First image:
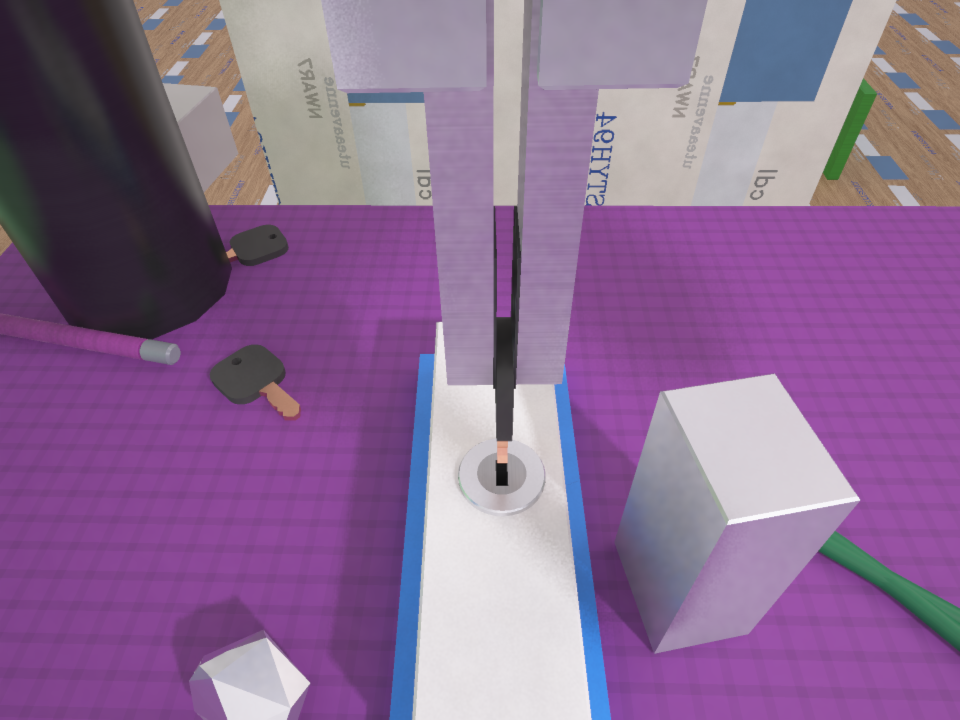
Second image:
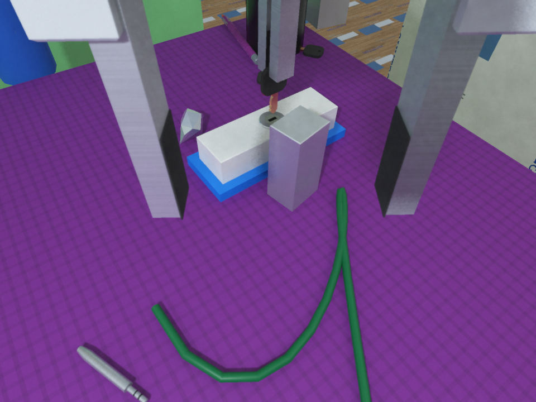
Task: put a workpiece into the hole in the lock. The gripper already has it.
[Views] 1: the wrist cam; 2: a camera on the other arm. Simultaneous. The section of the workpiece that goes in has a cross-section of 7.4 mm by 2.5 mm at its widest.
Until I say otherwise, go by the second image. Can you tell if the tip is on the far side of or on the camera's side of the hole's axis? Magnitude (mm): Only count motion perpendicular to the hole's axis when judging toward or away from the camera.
0.0 mm

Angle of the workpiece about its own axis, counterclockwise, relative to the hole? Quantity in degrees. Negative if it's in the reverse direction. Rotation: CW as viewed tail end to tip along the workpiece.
0.0

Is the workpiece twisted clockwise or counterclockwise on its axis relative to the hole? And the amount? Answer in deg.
0.0 deg
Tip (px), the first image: [502, 458]
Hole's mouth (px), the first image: [501, 472]
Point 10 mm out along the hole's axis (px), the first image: [502, 451]
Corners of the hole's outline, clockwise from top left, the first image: [495, 460], [507, 460], [508, 485], [496, 486]
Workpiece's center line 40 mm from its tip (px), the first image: [503, 353]
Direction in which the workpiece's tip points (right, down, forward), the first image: [0.02, 0.68, 0.73]
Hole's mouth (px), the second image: [272, 119]
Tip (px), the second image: [272, 112]
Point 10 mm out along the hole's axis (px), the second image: [272, 109]
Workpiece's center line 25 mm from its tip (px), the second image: [273, 86]
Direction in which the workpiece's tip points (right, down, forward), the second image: [-0.03, 0.64, 0.77]
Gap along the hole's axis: 7.2 mm
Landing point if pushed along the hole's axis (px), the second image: [272, 119]
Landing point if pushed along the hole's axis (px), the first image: [501, 473]
